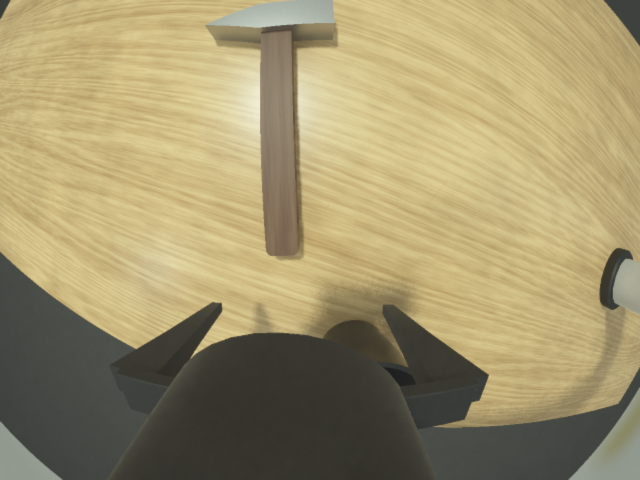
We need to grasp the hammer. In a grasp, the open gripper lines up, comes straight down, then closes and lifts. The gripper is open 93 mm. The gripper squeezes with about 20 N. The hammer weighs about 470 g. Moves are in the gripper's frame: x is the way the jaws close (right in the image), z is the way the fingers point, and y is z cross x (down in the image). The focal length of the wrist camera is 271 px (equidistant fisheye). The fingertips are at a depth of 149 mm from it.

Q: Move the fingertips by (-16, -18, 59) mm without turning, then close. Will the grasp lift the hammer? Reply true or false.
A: false

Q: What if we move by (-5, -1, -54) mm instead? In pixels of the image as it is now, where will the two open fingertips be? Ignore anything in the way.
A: (171, 352) and (400, 360)

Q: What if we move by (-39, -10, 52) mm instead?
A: (196, 264) and (314, 267)

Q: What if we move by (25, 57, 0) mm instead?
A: (270, 385) and (409, 381)

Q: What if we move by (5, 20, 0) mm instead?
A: (233, 336) and (387, 337)
